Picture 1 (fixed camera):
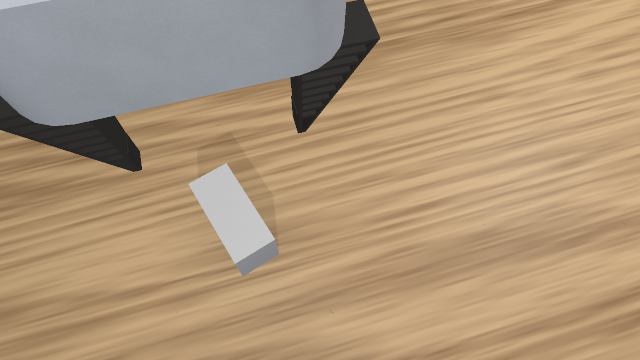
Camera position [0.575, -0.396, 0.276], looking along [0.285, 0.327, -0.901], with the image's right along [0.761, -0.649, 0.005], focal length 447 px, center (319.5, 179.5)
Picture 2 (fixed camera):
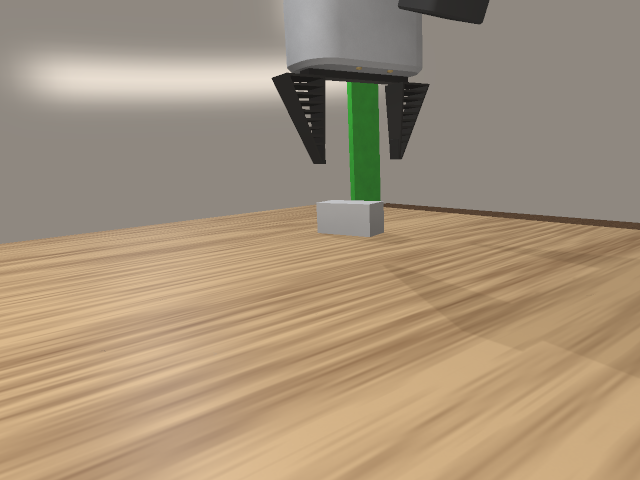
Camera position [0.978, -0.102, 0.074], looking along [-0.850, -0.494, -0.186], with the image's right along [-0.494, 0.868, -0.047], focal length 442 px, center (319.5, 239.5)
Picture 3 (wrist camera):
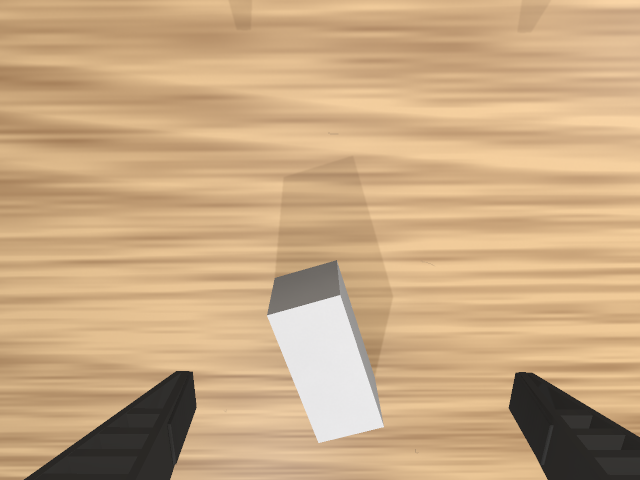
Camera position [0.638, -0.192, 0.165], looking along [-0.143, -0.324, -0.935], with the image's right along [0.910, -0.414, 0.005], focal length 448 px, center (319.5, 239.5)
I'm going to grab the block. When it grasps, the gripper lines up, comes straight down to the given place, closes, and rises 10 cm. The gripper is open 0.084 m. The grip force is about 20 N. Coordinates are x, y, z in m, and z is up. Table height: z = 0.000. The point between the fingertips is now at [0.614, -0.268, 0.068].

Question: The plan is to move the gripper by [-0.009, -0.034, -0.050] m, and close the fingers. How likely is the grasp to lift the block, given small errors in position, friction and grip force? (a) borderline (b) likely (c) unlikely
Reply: b
